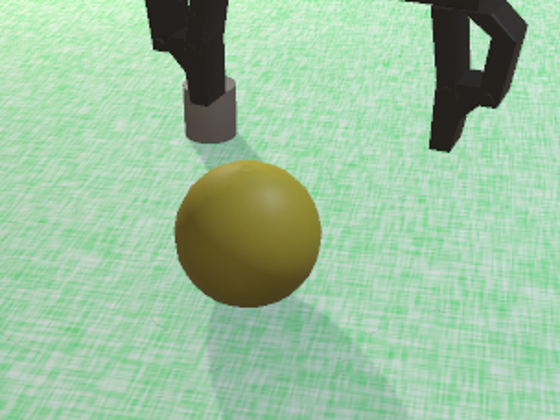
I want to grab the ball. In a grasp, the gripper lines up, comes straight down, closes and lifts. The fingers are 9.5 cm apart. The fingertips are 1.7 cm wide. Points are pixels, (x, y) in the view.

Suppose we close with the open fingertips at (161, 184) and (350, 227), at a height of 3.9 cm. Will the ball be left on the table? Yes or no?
No
